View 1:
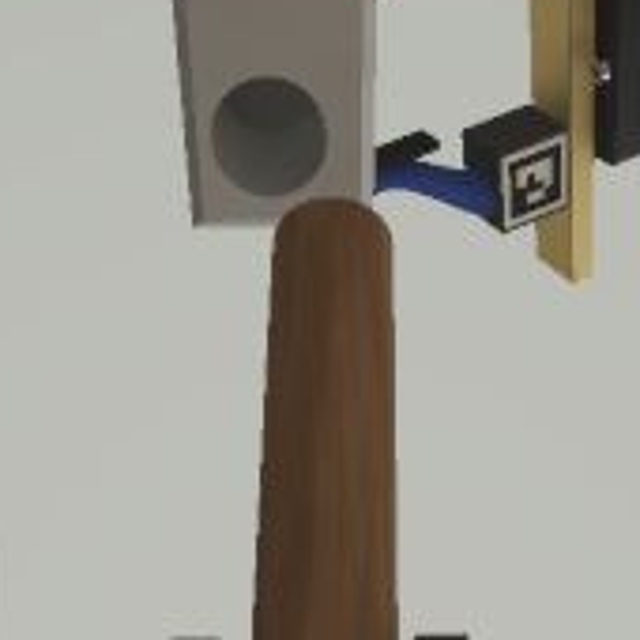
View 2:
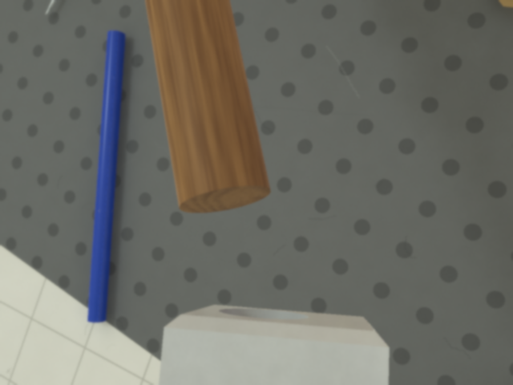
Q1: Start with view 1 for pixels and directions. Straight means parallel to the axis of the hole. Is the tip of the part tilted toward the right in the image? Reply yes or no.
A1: yes
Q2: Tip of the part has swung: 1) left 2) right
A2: 2
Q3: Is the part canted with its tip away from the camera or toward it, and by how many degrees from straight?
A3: Tip toward the camera, 16°
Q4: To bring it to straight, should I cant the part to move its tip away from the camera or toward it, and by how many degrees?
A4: Tip away from the camera, 16°
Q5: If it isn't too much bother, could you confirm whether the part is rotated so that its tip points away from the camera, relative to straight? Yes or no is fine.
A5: No
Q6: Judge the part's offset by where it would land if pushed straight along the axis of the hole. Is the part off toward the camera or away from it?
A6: away
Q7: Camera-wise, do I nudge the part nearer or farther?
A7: nearer
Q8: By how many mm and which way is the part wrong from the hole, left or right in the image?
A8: 9.9 mm right
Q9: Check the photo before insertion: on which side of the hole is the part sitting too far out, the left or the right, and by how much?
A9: The right, 9.9 mm
